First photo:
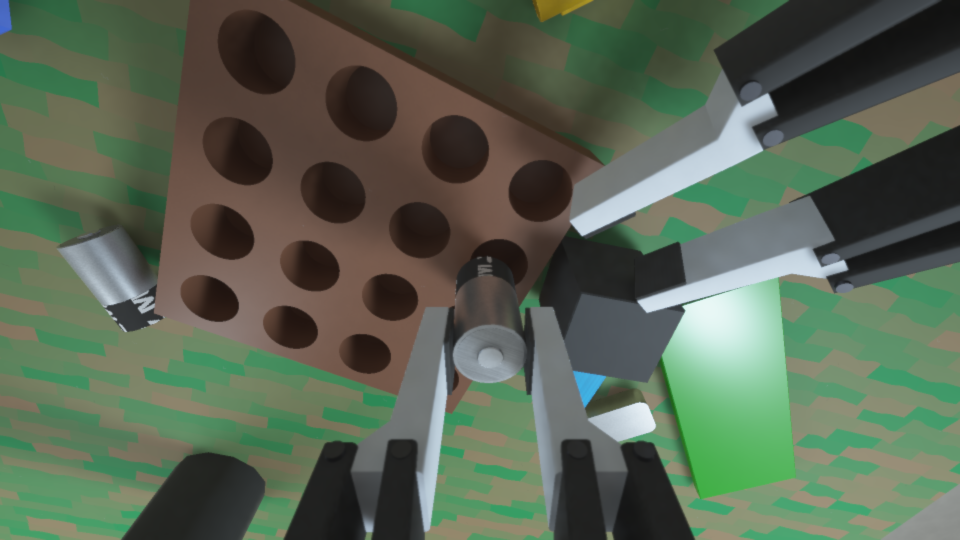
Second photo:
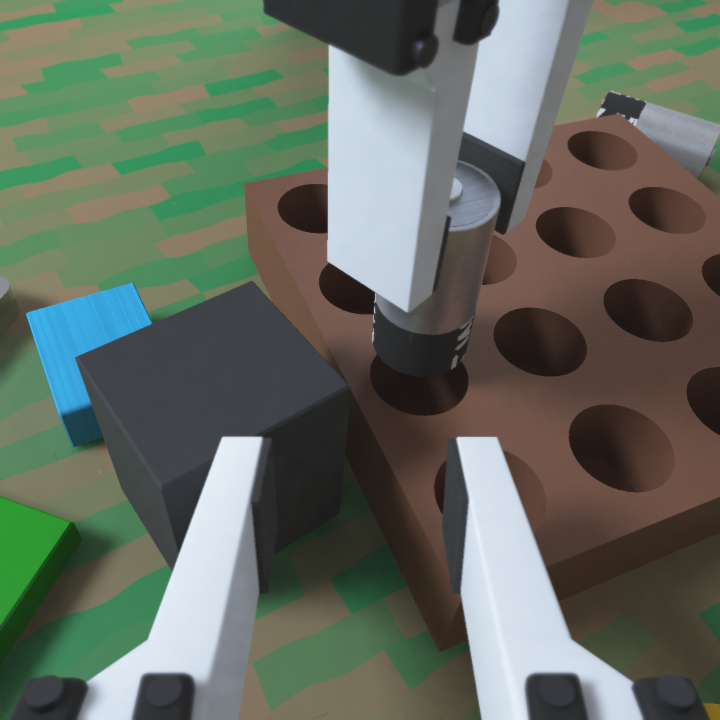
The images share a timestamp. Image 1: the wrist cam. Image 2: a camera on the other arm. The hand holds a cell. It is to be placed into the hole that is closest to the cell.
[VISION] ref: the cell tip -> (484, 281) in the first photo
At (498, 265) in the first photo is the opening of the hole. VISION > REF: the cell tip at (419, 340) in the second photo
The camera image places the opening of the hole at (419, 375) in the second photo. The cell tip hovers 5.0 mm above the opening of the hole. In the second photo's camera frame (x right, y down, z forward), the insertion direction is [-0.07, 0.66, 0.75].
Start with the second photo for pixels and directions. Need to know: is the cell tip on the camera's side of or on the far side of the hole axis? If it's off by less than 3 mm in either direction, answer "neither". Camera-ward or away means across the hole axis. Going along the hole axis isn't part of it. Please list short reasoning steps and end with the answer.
The second photo: leading end at (419, 340), hole at (419, 375)
The first photo: leading end at (484, 281), hole at (498, 265)
Let g be the gap along the axis, d the offset away from the second photo's camera, and s the offset to the right in the second photo
s ≈ -1.8 mm
In the second photo it looks 9.6 mm out along the axis: 0.65 g + 0.76 d + 0.01 s = 9.6
In the first photo it looks -6.6 mm across the axis (right is positive): -0.89 d - 0.45 s = -6.6
Solving: g = 5.1 mm, d = 8.3 mm
So: Far side
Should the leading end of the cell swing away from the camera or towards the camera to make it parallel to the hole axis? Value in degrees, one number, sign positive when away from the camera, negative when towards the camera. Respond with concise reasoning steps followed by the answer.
If it were straight, the cell would be seen about 43° from end-on
It's seen about 41° from end-on
Its rear end leans 43 - 41 = 2° towards the camera, so its leading end points away from the camera
So: -2
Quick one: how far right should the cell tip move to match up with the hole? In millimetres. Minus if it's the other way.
+1.8
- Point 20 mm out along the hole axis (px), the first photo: (499, 288)
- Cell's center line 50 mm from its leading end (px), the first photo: (490, 355)
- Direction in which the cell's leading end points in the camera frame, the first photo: [-0.05, -0.47, 0.88]
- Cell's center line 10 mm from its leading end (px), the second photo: (423, 315)
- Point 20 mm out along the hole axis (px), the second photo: (429, 324)
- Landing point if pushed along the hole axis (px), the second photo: (417, 352)
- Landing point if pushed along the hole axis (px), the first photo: (484, 276)
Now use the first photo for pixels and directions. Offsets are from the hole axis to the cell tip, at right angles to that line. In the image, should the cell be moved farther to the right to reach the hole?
Yes
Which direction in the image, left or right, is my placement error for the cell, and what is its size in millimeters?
Left, 6.4 mm
